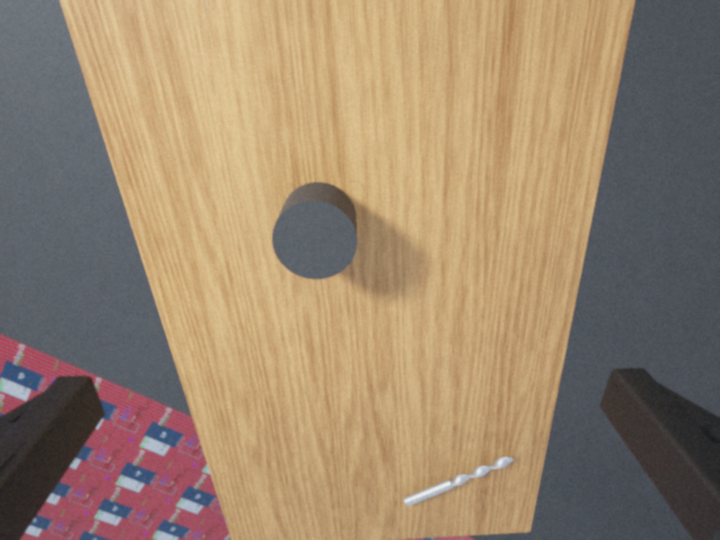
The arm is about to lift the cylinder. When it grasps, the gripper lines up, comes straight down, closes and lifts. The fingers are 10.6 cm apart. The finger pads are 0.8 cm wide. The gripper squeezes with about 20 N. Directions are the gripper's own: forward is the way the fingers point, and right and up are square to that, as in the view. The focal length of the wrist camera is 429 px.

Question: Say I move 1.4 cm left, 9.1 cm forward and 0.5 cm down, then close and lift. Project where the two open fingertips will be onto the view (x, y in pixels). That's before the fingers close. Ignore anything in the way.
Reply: [185, 244] and [448, 241]

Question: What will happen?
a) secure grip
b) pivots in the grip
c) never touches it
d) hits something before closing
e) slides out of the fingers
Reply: c

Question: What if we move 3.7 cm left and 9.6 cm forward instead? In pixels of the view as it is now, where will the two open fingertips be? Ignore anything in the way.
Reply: [130, 228] and [390, 226]
